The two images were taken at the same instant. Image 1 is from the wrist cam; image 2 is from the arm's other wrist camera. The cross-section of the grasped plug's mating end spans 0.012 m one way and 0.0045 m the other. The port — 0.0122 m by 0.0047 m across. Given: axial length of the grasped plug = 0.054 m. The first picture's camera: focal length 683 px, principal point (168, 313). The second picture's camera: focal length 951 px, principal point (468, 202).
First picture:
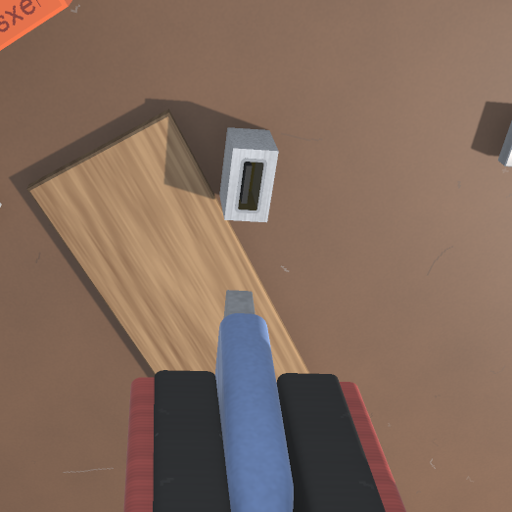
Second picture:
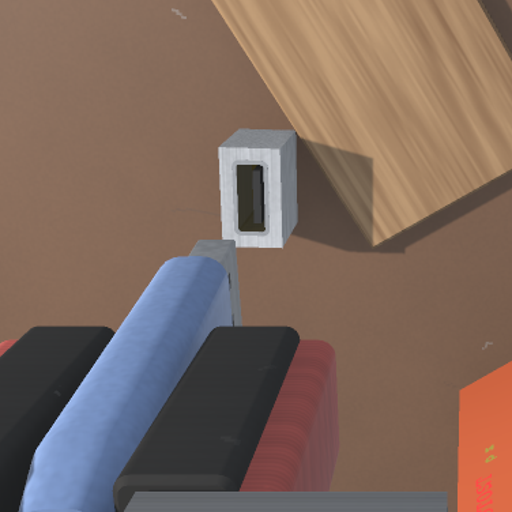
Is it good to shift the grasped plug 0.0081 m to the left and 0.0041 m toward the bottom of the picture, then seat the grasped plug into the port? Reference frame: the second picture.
Not yet. Swing the grasped plug's back end 3° to the left, pivoting on its tip. Then make that move, and push it straight in.
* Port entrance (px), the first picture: (250, 186)
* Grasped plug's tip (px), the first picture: (236, 319)
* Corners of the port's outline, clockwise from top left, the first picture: (244, 161), (264, 162), (257, 210), (237, 209)
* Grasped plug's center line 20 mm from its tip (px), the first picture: (242, 387)
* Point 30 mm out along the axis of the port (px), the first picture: (267, 242)
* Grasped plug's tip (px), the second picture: (220, 285)
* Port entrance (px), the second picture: (250, 198)
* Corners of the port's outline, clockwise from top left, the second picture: (236, 164), (263, 165), (265, 231), (238, 231)
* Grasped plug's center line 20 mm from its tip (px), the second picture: (182, 362)
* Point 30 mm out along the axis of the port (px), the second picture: (205, 255)
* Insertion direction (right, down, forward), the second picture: [0.00, -0.28, 0.96]
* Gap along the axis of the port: 0.0525 m
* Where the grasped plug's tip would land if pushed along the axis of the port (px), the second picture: (295, 176)
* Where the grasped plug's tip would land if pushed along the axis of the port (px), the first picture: (215, 201)
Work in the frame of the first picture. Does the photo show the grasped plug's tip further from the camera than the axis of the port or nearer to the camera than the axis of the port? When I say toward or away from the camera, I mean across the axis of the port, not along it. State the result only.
Further
